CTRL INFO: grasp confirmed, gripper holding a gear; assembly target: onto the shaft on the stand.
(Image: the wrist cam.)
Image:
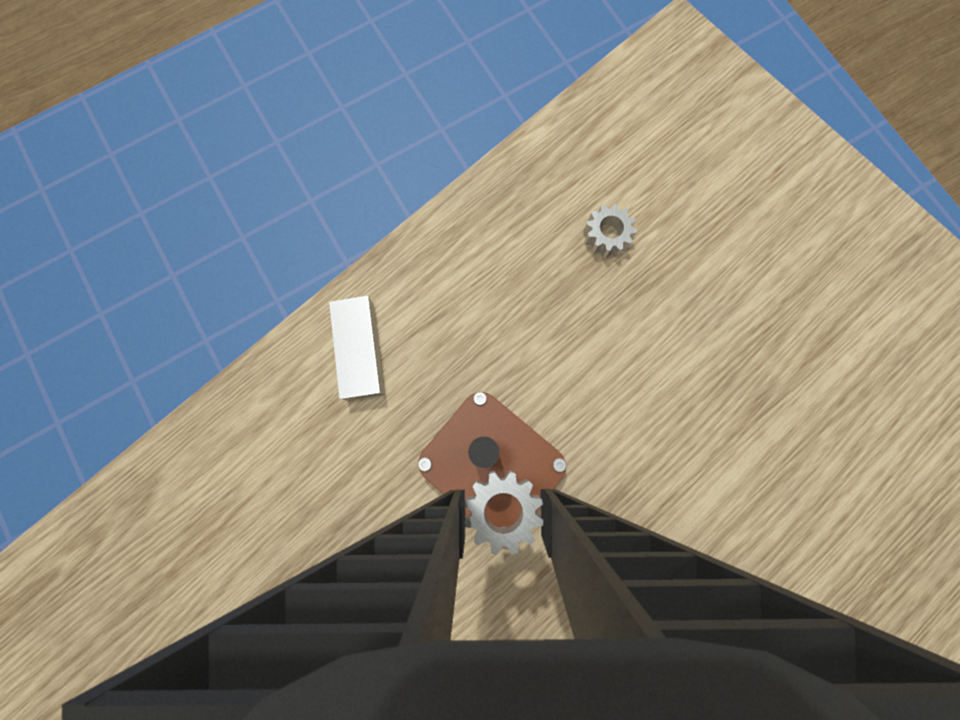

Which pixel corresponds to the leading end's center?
(502, 508)
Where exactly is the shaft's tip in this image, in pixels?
(483, 452)
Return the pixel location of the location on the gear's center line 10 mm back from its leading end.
(503, 512)
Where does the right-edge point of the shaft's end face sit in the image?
(499, 452)
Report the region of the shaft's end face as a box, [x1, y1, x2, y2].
[468, 436, 499, 468]
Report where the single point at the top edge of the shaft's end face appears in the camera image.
(483, 436)
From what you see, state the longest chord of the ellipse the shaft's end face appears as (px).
32
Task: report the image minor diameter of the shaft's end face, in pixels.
31
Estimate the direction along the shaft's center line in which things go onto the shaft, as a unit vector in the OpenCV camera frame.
[0.01, 0.17, 0.99]
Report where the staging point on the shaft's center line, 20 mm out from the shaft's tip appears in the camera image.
(483, 453)
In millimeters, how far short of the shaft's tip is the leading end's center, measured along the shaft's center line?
Hard to tell from nearly end-on: probably 7 to 29 mm. A look from the side would help.
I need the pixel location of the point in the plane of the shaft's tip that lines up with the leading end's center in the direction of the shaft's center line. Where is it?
(501, 501)
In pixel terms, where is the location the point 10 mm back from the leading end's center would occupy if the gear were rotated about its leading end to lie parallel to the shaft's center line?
(503, 512)
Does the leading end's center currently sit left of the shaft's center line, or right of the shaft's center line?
right
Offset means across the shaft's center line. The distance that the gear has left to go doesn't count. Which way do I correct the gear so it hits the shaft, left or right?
left
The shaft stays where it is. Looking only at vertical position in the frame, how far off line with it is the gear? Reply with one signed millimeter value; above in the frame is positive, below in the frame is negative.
-20.0 mm
